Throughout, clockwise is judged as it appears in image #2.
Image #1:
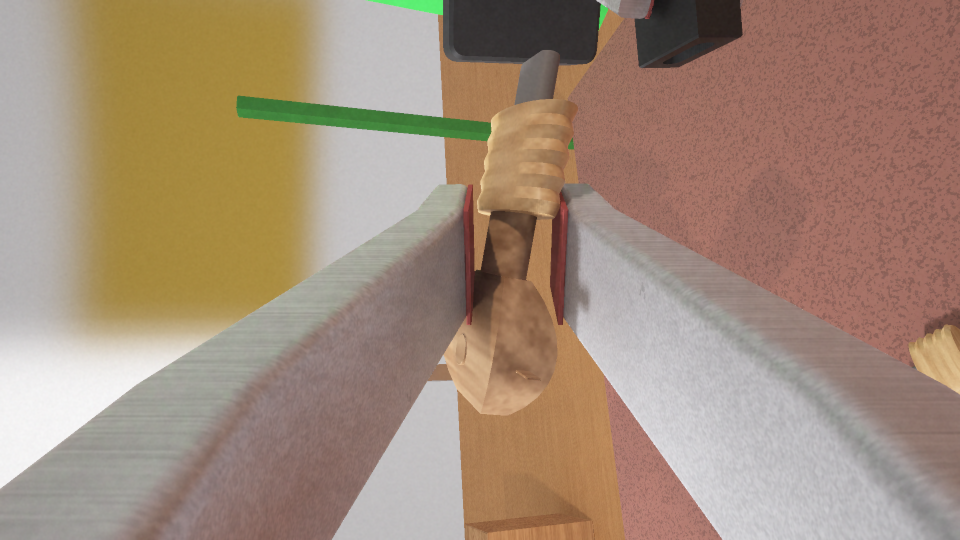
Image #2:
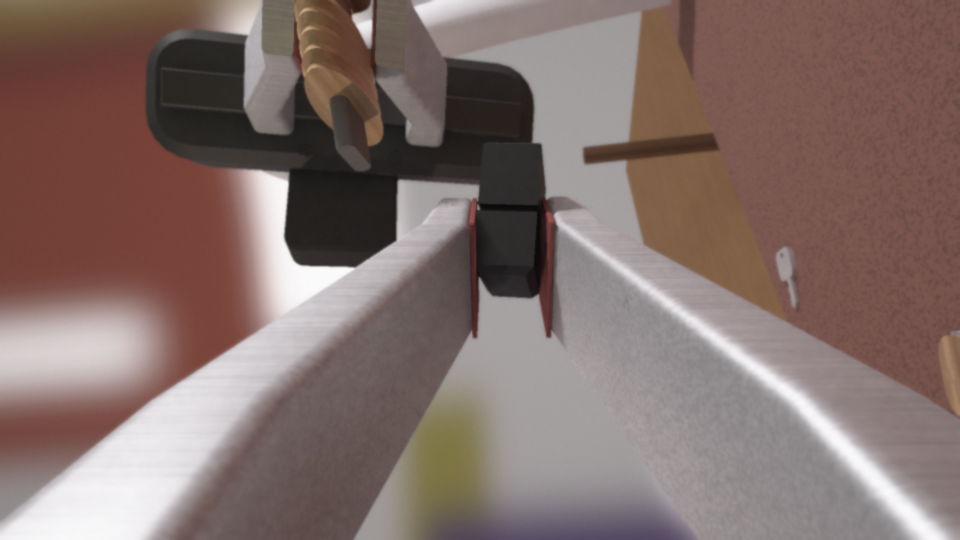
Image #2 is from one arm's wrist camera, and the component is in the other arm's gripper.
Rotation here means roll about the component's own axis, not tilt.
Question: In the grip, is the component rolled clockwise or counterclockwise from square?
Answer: counterclockwise
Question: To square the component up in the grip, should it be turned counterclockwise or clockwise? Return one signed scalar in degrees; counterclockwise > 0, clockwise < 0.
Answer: -20.2
